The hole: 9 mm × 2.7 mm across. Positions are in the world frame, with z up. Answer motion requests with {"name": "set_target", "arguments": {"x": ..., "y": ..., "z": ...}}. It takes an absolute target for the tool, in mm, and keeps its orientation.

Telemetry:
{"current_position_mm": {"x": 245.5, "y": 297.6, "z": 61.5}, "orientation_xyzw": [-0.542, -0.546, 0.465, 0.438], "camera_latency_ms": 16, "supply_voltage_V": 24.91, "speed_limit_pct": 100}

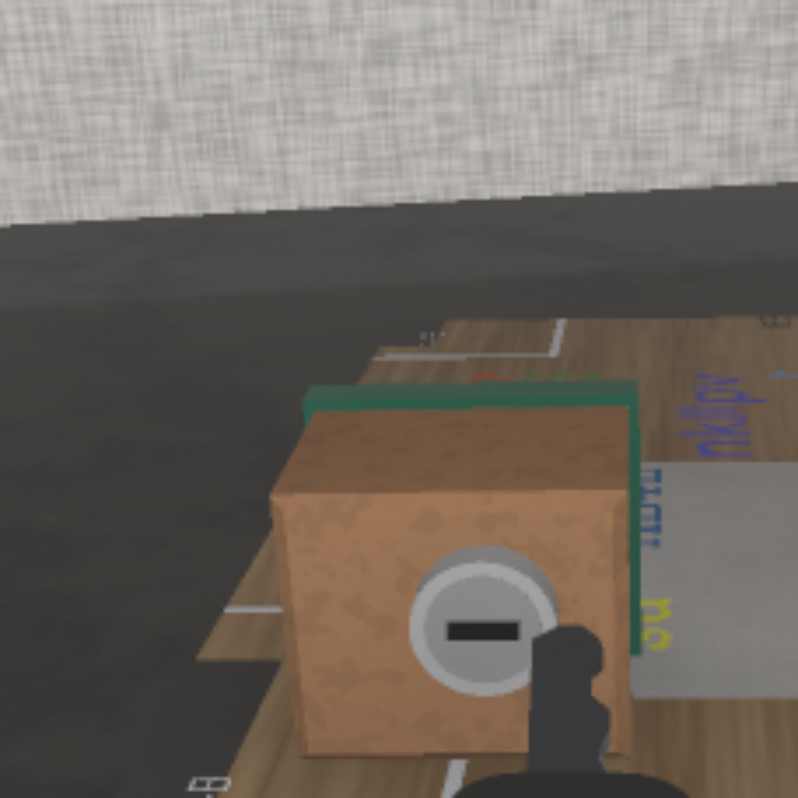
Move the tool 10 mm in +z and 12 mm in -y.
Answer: {"name": "set_target", "arguments": {"x": 245.5, "y": 285.6, "z": 71.5}}

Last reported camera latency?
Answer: 16 ms
